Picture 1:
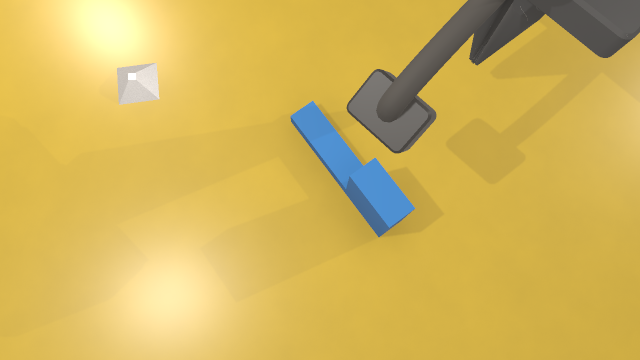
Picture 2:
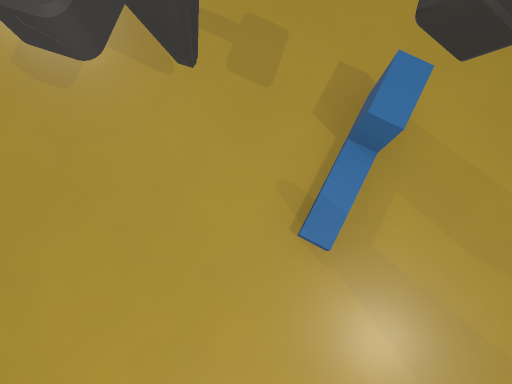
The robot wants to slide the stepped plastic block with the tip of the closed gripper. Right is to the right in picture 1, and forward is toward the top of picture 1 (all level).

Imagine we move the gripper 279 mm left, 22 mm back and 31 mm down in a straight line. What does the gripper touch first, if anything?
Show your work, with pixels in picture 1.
Path of the gripper's tip: (477, 58) to (155, 97)
Height above the table: 58 mm to 27 mm
Nothing is in the way.
Answer: Nothing
